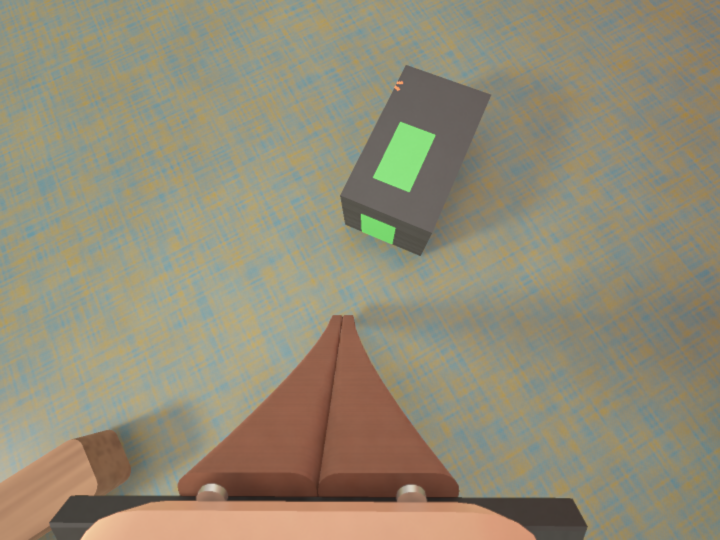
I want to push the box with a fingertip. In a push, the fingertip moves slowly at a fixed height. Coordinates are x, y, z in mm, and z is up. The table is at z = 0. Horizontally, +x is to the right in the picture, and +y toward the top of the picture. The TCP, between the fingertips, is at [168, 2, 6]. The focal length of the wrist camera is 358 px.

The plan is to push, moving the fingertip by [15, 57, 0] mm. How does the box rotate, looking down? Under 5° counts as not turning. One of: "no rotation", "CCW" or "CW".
CW
